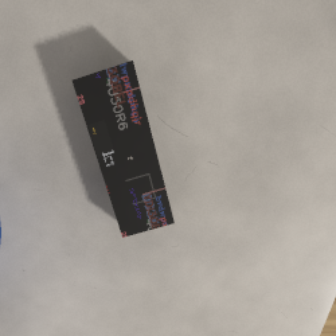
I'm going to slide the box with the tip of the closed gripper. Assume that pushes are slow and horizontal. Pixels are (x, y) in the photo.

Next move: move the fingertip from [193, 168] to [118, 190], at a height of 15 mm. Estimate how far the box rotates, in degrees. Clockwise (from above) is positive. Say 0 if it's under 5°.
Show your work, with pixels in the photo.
In the photo, it goes mostly left.
The center of mass is at [127, 154].
The push's line passes below the center of mass.
Pushing left, below the center of mass, turns it clockwise.
Answer: 41
